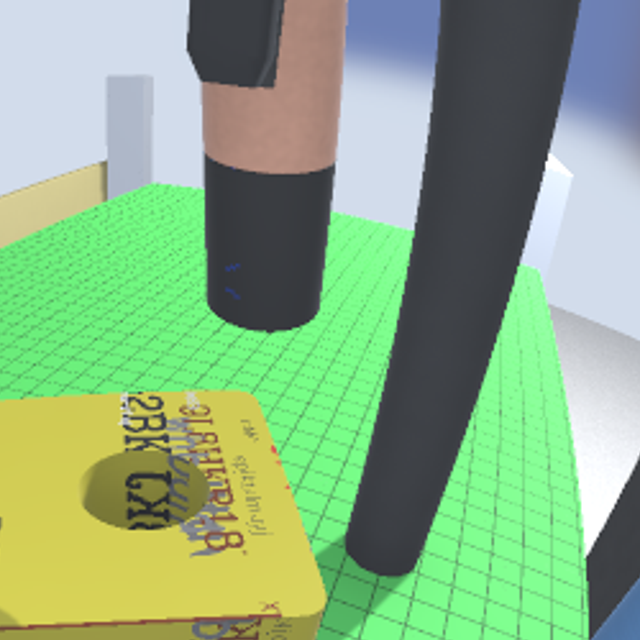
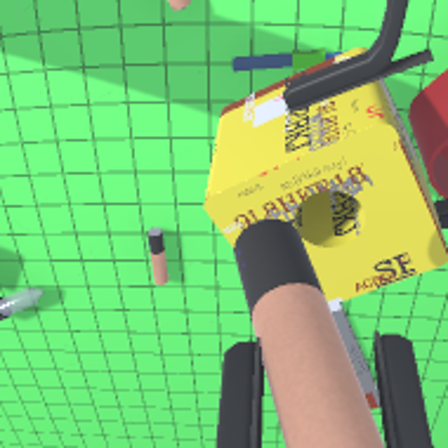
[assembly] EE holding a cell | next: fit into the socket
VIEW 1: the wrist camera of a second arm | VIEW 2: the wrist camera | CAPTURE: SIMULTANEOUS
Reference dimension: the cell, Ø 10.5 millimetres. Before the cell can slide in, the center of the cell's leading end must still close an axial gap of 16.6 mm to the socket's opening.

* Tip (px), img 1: (262, 302)
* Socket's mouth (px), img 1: (143, 487)
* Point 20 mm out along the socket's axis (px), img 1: (141, 293)
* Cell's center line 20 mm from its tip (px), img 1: (271, 98)
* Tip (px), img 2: (267, 245)
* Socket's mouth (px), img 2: (329, 219)
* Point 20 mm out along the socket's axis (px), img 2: (336, 295)
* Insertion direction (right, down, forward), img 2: [-0.03, -0.75, 0.66]
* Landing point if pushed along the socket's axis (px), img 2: (269, 186)
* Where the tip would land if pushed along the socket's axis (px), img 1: (248, 448)

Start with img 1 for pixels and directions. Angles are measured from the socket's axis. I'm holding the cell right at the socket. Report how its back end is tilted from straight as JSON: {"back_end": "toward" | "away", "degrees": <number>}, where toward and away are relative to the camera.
{"back_end": "toward", "degrees": 12.3}

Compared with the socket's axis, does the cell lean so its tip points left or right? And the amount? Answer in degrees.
Right, 2.3 degrees

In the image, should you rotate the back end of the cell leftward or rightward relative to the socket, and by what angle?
Rightward, 2.3°

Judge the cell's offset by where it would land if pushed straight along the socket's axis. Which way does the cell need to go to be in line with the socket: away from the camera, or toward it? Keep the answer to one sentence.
It needs to go toward the camera.

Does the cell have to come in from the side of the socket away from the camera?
Yes
